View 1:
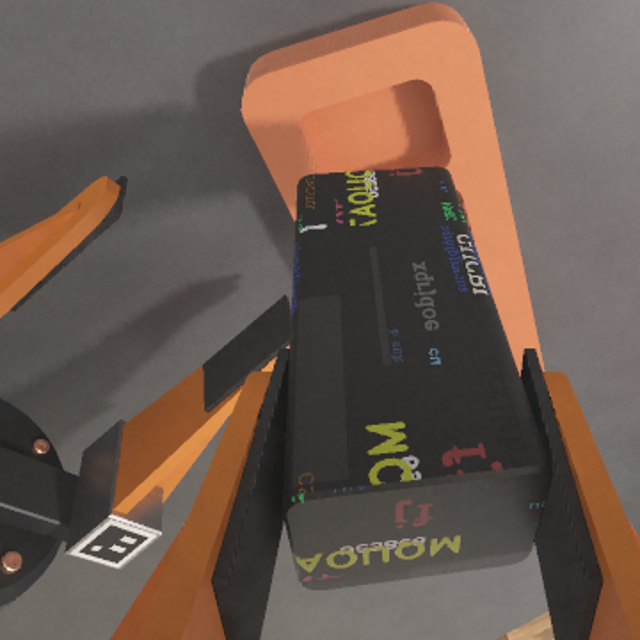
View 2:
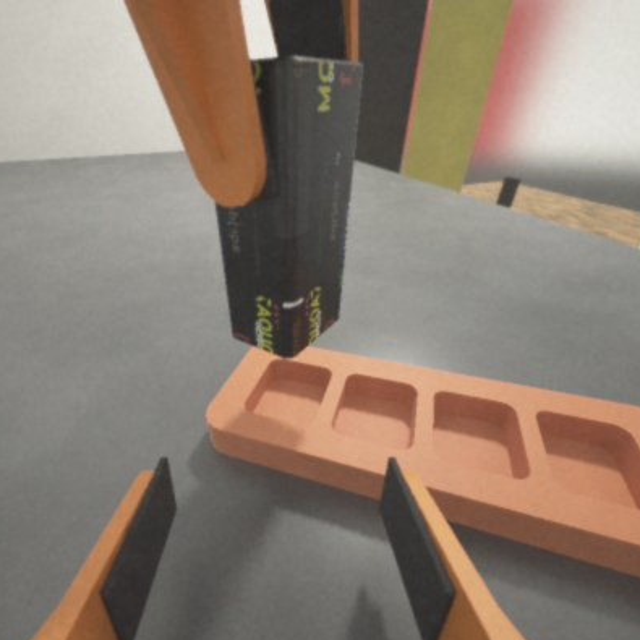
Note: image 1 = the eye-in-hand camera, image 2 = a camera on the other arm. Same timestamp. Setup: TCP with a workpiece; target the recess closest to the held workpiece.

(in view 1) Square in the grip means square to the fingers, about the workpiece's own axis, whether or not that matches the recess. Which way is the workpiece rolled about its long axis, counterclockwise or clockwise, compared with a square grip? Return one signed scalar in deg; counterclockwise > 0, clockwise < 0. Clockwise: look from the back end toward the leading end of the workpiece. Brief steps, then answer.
Across its leading end, its midline runs from [304, 222] to [446, 212]
Square in the fingers, that would run from [304, 222] to [446, 211]
So it's rolled about 1° clockwise
So: -1
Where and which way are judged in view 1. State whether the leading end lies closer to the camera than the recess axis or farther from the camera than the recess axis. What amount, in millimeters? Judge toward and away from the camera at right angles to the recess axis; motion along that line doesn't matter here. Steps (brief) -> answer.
View 1: leading end at [376, 217], recess at [377, 143]
View 2: leading end at [287, 326], recess at [290, 388]
Let g be the gap along the axis, d the offset away from view 1's camera, and s the offset to the right in view 1
s ≈ -2.8 mm
In view 1 it looks 14.8 mm out along the axis: 0.5 g + 0.86 d + 0.02 s = 14.8
In view 2 it looks 19.5 mm out along the axis: 0.75 g - 0.32 d + 0.58 s = 19.5
Solving: g = 28.5 mm, d = 0.7 mm
So: farther, 0.7 mm
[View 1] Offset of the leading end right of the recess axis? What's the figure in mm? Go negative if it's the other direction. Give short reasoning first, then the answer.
Leading end at [376, 217], recess at [377, 143]
Gap along the axis ≈ 28.4 mm
Pushed straight in, it lands at [366, 146]
Its miss has a component of 11.4 px left
Scale that way ≈ 4.13 px/mm
Offset = 11.4 / 4.13 = 2.8 mm
So: -2.8
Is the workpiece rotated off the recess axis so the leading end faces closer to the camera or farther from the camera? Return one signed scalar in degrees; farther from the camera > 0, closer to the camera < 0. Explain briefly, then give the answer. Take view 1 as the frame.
Leading end at [376, 217]
50 mm back along its center line: [406, 440]
If it were straight, that would be at [406, 440]
The difference has a component of 0.0 px closer to the camera
At about 4.18 px/mm, that's 0.0 / 4.18 = 0.0 mm
Its back end leans asin(0.0 / 50) = 0° that way
So: 0
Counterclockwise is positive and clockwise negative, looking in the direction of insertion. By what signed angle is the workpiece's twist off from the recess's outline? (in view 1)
-16°
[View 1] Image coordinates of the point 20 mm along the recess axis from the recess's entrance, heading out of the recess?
[385, 189]
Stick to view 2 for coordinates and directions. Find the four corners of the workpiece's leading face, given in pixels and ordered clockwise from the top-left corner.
[230, 337], [284, 300], [340, 317], [290, 361]
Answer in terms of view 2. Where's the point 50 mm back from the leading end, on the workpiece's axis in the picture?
[284, 137]
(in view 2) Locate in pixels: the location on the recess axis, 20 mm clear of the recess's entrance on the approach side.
[290, 344]
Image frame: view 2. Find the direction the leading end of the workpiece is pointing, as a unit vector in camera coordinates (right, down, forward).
[0.03, 0.78, 0.63]
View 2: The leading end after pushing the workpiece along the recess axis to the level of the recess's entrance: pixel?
[288, 392]
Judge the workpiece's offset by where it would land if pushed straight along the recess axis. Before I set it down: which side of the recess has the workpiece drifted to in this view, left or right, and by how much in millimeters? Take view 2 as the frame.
Left, 0.8 millimeters
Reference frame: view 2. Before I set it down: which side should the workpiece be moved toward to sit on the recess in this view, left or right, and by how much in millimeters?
Right, 0.8 millimeters
